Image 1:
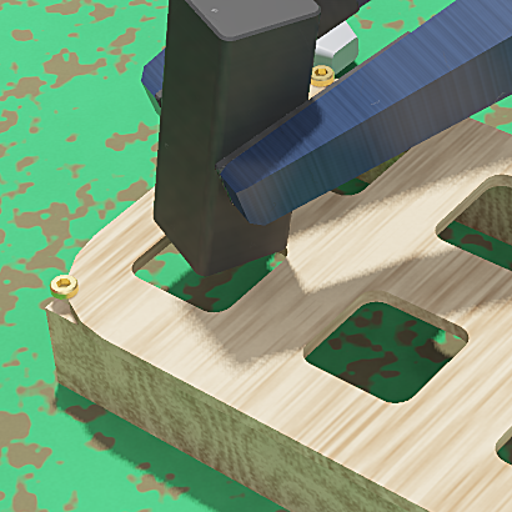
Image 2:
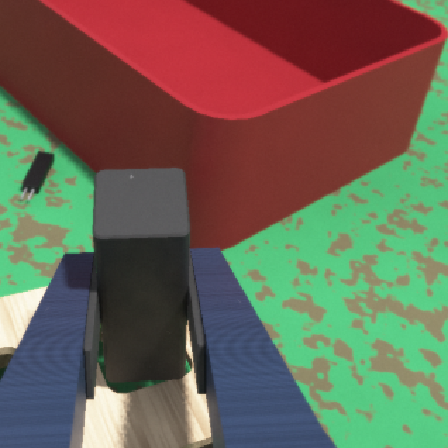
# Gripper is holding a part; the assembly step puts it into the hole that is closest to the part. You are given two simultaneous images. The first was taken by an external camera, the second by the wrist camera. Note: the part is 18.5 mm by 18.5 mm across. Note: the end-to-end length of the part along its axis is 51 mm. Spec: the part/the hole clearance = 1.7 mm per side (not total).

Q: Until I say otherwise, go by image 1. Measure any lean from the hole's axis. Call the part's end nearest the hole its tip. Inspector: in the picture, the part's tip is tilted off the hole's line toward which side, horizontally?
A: Left
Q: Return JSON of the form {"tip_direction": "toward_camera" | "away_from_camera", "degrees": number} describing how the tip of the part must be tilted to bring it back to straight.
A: {"tip_direction": "toward_camera", "degrees": 2.7}
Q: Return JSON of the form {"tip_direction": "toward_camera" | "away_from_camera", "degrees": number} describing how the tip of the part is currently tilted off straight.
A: {"tip_direction": "away_from_camera", "degrees": 2.7}
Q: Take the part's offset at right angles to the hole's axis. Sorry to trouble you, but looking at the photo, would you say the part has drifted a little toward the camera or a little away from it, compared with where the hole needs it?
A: away
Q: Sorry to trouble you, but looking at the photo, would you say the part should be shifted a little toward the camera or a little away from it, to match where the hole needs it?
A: toward
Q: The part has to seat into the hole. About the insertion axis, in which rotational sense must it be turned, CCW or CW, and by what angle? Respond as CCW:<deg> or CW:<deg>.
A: CCW:20.4
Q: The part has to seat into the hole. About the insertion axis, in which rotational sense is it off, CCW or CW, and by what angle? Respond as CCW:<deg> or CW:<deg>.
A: CW:20.4
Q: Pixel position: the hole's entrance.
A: (209, 260)
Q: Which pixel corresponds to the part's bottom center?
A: (219, 232)
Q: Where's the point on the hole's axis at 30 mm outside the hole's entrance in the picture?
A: (197, 123)
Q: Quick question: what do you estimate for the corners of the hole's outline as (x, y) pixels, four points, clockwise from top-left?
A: (123, 270), (201, 205), (296, 249), (218, 318)
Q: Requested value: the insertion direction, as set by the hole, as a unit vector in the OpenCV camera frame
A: [0.10, 0.68, 0.72]
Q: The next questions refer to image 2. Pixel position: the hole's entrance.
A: (138, 348)
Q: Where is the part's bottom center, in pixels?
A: (144, 346)
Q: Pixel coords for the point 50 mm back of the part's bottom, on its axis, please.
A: (140, 202)
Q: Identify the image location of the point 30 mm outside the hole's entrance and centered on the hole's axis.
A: (150, 259)
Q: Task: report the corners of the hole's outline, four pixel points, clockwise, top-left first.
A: (82, 325), (162, 304), (197, 371), (112, 397)
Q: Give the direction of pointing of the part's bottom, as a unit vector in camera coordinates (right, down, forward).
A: [-0.01, 0.77, 0.63]
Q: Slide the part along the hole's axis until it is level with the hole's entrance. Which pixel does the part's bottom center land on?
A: (143, 358)
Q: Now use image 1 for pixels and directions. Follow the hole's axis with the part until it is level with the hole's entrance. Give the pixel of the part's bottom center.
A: (221, 250)
